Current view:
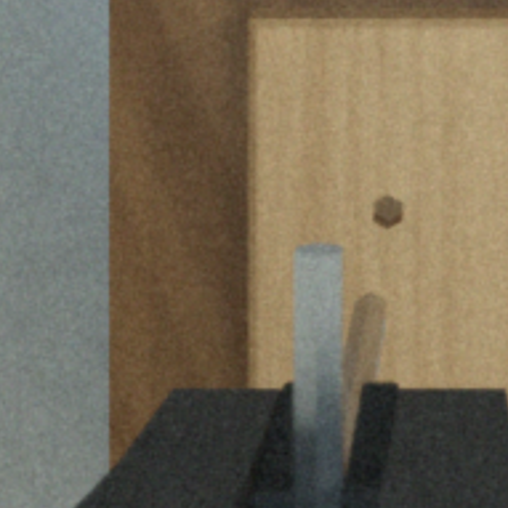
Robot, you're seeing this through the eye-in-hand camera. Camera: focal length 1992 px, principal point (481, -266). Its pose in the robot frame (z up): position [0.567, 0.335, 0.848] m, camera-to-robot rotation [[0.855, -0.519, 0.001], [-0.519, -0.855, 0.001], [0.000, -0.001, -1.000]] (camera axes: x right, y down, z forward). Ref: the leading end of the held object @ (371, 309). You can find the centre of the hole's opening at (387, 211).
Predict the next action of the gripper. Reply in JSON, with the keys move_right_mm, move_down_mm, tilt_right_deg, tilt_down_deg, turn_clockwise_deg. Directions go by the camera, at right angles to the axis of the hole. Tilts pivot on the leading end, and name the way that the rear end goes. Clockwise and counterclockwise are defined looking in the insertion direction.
{"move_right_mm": -0.3, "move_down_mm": 0.5, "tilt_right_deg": 0, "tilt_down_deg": 0, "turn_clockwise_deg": 0}
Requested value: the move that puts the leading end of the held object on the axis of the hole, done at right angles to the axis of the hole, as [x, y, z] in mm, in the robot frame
[-0.6, -0.3, 0.0]
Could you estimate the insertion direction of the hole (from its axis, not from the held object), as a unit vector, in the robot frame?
[0.00, 0.00, -1.00]
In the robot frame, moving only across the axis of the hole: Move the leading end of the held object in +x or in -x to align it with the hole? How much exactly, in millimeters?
-x, 1 mm
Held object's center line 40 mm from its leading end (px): (337, 488)
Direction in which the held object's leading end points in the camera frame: [0.00, 0.00, 1.00]
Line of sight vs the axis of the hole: 14°
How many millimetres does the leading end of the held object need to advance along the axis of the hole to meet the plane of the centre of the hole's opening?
Unclear when looking along the axis: about 25 to 47 mm. A look from the side would help.
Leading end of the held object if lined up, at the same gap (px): (367, 315)
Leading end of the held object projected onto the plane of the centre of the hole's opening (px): (390, 207)
